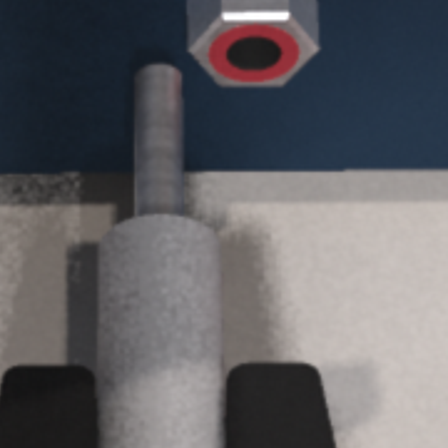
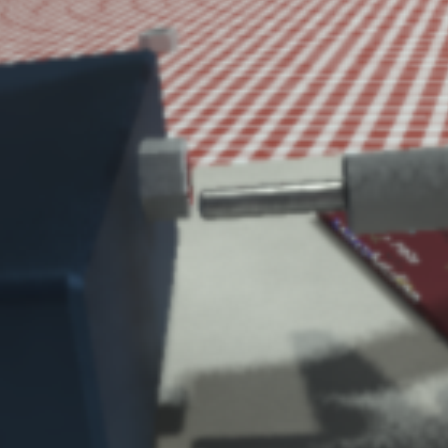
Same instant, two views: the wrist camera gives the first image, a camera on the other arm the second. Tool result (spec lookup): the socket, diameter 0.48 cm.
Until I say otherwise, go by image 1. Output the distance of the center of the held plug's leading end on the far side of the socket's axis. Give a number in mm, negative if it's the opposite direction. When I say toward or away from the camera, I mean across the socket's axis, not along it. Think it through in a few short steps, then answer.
Image 1: tip at (158,73), socket at (253,53)
Image 2: tip at (199,205), socket at (189,177)
Let g be the gap along the axis, d the offset away from image 1's camera, and s the offset to the right in image 1
s ≈ -8.1 mm
In image 1 it looks 1.3 mm out along the axis: 0.78 g + 0.63 d + 0.02 s = 1.3
In image 2 it looks 3.6 mm across the axis (down is positive): 0.92 d - 0.39 s = 3.6
Solving: g = 1.5 mm, d = 0.5 mm
Final answer: 0.5
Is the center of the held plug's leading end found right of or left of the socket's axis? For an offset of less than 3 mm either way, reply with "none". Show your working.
Tip at (158,73), socket at (253,53)
Gap along the axis ≈ 1.5 mm
Pushed straight in, it lands at (158,59)
Its miss has a component of 95.8 px left
Scale that way ≈ 11.76 px/mm
Offset = 95.8 / 11.76 = 8.1 mm
Final answer: left
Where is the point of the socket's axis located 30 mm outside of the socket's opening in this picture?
(265,355)
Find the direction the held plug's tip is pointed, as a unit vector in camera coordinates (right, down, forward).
[0.00, -0.85, 0.53]
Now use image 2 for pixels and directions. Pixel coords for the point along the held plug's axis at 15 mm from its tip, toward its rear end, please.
(321,196)
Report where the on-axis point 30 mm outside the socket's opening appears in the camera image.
(423,159)
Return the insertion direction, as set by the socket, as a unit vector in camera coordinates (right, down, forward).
[-0.98, 0.08, 0.16]
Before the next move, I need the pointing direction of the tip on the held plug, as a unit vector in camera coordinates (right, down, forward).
[-0.98, 0.08, 0.16]
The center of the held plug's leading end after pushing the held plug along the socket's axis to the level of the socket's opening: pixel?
(187,206)
